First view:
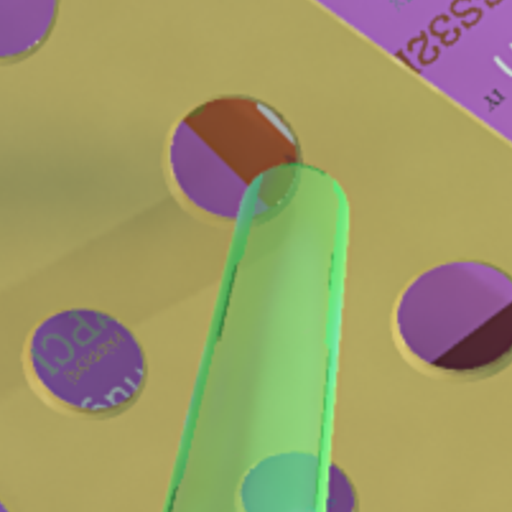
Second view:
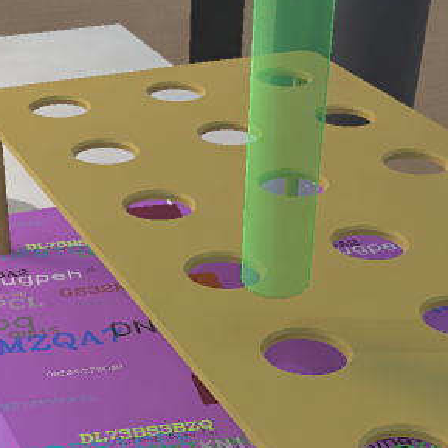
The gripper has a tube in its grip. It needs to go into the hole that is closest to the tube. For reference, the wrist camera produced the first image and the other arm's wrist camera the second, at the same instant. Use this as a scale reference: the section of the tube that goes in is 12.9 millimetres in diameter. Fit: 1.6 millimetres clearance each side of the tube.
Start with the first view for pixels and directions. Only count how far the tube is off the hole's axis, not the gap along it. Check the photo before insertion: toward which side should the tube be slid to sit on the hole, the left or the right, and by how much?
The left, 9.0 mm

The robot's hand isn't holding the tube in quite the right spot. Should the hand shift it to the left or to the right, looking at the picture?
It should shift it to the left.

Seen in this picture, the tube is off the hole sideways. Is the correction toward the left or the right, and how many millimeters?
Toward the left, 9.0 mm
